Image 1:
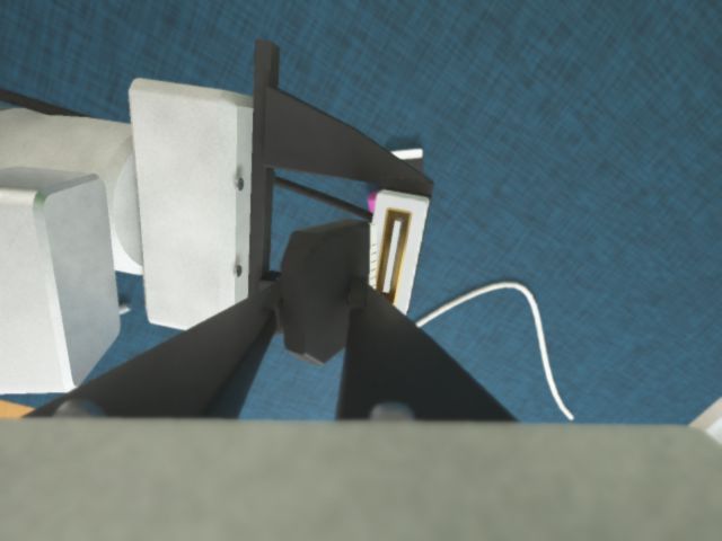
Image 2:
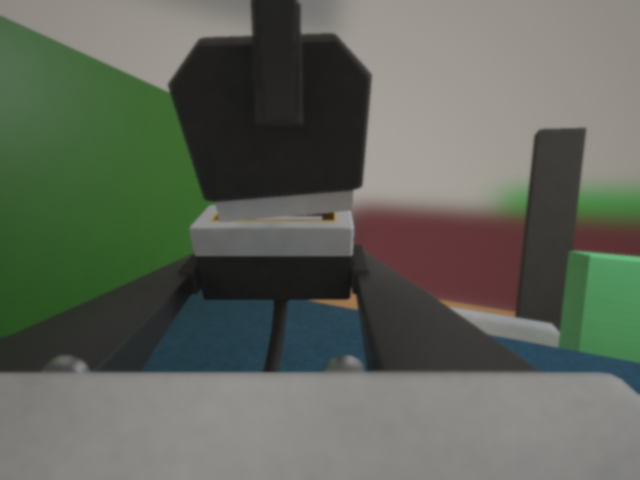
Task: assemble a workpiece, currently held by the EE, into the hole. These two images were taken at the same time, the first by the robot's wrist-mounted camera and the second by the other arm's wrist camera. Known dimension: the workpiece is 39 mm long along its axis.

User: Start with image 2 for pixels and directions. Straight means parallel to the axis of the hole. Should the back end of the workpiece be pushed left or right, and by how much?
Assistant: Right, 2.6°
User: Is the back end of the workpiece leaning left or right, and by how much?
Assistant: Left, 2.6°
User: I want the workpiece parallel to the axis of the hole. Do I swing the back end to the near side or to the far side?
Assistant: far side
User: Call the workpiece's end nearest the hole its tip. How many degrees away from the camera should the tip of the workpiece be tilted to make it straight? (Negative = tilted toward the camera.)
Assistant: -15.8°
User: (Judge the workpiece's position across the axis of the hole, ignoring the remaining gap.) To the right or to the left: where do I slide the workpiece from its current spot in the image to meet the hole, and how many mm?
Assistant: To the left, 3.4 mm
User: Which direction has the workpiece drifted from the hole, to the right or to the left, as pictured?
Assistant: It has drifted to the right.
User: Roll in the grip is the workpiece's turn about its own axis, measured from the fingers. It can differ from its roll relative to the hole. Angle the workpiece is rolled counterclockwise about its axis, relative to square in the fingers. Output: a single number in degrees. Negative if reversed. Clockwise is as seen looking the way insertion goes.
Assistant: -1.2
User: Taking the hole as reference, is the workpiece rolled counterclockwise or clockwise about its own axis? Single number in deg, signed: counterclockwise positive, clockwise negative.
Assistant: +7.8
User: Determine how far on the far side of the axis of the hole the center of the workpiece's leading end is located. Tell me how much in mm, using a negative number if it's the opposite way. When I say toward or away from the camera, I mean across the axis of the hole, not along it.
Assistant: -7.5
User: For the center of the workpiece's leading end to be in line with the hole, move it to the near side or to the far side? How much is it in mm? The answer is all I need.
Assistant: 7.5 mm to the far side
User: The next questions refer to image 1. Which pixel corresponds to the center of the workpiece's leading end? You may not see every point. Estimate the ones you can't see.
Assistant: (367, 270)
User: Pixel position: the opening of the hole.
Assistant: (391, 258)
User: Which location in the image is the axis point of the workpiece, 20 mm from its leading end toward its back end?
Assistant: (335, 287)
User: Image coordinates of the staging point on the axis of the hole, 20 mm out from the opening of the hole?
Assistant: (379, 278)
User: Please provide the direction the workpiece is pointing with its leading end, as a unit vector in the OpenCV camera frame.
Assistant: [0.49, -0.23, 0.84]
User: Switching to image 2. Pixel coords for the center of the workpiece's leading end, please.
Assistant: (287, 208)
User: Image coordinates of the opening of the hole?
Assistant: (275, 215)
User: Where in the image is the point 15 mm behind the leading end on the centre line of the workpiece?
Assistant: (281, 157)
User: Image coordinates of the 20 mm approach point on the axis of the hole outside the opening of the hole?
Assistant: (270, 145)
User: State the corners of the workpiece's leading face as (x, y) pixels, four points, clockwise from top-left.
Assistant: (223, 206), (347, 195), (352, 211), (220, 222)
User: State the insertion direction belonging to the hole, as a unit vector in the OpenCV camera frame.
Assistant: [0.00, 0.90, 0.43]
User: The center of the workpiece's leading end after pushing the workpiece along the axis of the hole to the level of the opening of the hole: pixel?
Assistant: (288, 225)
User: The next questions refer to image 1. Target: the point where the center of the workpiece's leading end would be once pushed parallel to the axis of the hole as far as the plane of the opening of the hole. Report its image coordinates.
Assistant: (370, 266)
